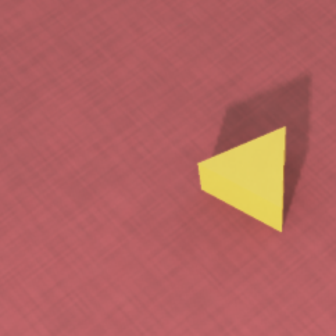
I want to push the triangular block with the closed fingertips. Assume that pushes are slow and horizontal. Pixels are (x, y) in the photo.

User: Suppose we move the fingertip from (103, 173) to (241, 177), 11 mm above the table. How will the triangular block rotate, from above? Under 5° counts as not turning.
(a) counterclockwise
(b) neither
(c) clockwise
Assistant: b
